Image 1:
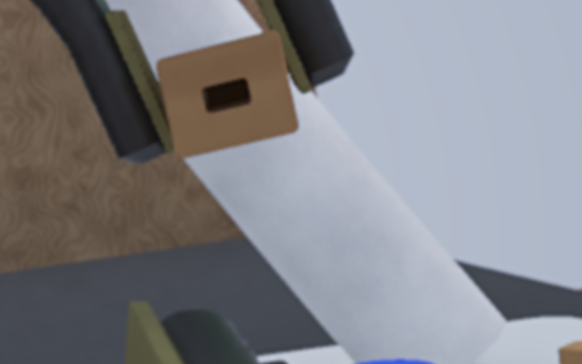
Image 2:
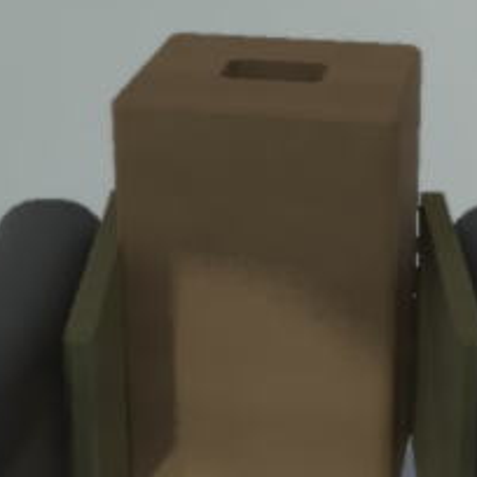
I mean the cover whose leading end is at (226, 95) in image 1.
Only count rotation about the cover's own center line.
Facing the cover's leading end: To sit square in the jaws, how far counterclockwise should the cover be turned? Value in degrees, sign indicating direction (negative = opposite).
11
